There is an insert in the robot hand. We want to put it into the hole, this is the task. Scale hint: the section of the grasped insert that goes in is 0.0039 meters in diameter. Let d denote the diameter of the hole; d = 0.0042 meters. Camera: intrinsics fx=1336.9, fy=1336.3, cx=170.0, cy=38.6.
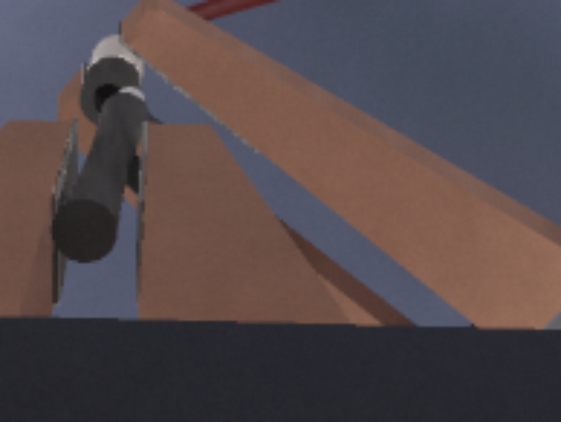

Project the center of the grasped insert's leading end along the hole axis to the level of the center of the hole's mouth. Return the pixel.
(131, 95)
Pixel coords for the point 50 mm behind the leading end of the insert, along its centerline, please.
(84, 229)
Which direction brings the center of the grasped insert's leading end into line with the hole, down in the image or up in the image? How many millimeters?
down, 1 mm
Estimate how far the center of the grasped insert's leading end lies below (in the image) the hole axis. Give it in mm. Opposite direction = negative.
-1
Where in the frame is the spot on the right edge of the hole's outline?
(125, 99)
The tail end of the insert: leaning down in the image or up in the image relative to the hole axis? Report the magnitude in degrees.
up, 1 deg
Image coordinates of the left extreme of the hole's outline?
(92, 99)
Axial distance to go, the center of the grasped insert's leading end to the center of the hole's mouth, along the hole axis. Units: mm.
Hard to tell from nearly end-on: about 1 to 19 mm. A side view would help.
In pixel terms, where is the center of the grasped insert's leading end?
(130, 101)
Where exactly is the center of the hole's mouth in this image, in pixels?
(109, 99)
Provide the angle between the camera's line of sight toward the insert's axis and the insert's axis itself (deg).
14 deg
